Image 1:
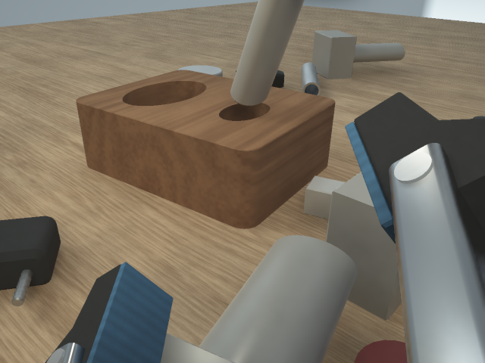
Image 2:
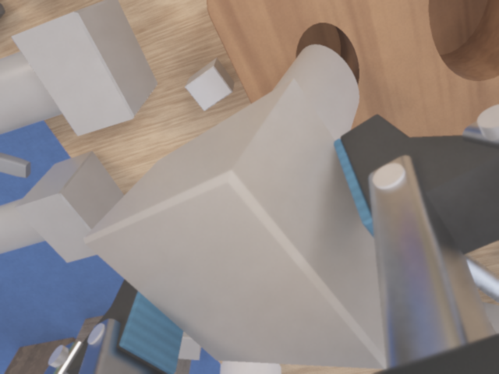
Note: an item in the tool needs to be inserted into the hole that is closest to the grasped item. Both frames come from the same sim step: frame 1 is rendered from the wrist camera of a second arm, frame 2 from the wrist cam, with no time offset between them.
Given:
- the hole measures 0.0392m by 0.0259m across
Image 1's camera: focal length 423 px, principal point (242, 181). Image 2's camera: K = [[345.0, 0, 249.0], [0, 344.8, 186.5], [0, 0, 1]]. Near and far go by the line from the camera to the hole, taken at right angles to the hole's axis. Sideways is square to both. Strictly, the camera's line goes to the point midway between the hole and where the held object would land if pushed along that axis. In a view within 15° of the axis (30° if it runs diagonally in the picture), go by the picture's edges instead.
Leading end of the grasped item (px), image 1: (249, 93)
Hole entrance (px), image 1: (245, 110)
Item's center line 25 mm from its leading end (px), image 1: (262, 55)
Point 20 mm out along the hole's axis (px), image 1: (245, 77)
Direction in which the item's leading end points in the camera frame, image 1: [-0.28, 0.71, 0.65]
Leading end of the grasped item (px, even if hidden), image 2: (328, 82)
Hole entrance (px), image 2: (327, 69)
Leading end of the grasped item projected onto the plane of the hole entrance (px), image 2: (324, 74)
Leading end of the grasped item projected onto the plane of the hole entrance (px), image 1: (248, 110)

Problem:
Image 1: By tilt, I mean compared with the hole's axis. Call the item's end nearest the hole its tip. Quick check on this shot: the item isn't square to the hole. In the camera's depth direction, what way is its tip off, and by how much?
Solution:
Away from the camera, 14°

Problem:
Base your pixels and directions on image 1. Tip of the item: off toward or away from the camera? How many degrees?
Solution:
Away, 14°

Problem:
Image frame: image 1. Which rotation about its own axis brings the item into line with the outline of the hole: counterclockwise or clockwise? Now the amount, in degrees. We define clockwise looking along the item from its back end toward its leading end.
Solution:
13 deg clockwise

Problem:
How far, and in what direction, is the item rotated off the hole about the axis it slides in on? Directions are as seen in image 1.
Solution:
13 degrees counterclockwise

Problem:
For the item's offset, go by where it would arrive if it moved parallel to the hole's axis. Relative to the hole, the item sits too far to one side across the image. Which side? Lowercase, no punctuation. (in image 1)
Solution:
right

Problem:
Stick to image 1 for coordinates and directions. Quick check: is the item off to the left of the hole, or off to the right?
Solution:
It's off to the right.

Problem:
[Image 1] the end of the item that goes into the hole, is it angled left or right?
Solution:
left

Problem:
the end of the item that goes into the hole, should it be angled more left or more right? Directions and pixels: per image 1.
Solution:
right

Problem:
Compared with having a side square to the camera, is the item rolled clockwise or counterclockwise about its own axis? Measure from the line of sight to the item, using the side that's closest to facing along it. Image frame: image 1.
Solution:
Clockwise
